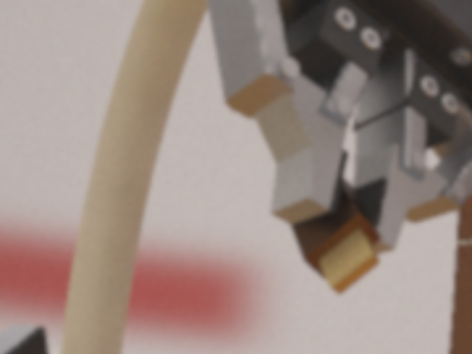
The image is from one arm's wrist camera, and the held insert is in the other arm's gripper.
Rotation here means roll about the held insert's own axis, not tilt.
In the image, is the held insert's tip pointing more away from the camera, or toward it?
toward
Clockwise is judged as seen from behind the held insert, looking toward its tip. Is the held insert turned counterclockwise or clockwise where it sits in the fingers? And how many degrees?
11.6° counterclockwise
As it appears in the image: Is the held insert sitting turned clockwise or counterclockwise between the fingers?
clockwise
